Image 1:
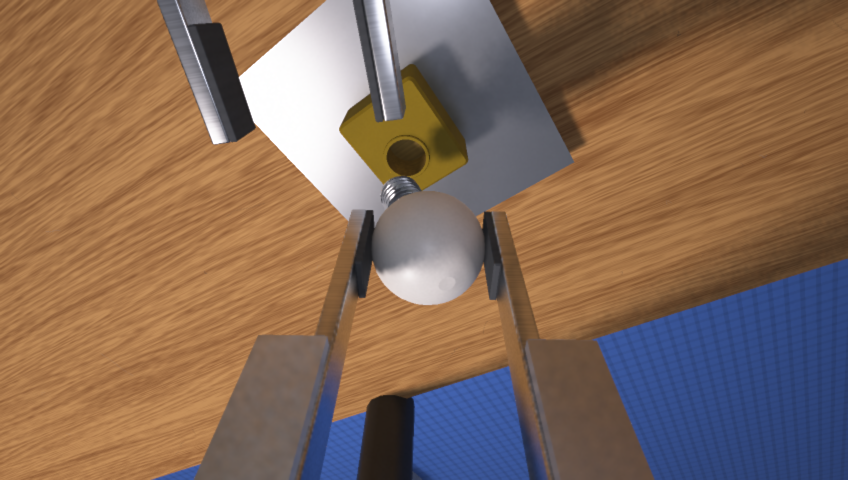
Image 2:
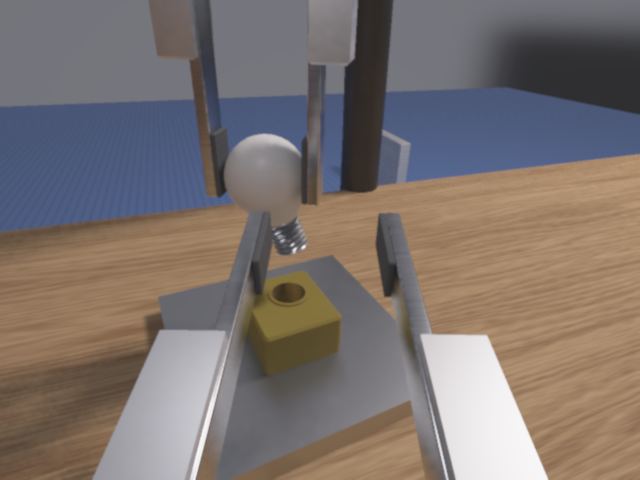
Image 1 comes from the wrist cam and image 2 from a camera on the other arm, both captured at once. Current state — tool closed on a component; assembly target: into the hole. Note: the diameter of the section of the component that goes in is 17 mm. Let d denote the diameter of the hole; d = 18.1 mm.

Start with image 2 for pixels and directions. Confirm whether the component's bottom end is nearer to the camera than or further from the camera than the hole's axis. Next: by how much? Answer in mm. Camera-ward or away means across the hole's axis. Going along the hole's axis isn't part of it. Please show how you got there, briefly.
Image 2: leading end at [292, 248], hole at [288, 292]
Image 1: leading end at [399, 193], hole at [406, 158]
Let g be the gap along the axis, d the offset away from image 2's camera, and s the offset to the right in image 2
s ≈ 2.5 mm
In image 2 it looks 22.4 mm out along the axis: 0.8 g + 0.6 d = 22.4
In image 1 it looks 14.3 mm out along the axis: 0.42 g + 0.85 d + 0.33 s = 14.3
Solving: g = 25.6 mm, d = 3.2 mm
Final answer: 3.2 mm further
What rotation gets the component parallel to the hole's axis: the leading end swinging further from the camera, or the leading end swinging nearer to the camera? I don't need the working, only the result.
Further
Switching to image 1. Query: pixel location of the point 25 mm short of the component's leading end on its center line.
[416, 225]
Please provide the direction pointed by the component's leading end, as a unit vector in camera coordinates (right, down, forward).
[-0.29, -0.56, 0.77]
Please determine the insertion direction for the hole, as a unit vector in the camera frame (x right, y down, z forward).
[0.02, -0.58, 0.81]
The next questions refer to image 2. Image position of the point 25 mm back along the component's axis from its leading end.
[276, 203]
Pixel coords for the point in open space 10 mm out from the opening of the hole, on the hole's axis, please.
[288, 276]
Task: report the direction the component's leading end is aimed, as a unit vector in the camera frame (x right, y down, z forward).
[0.28, 0.86, 0.42]
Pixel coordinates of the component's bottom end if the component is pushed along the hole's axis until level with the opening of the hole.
[293, 288]
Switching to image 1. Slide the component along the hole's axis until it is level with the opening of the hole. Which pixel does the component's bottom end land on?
[402, 166]
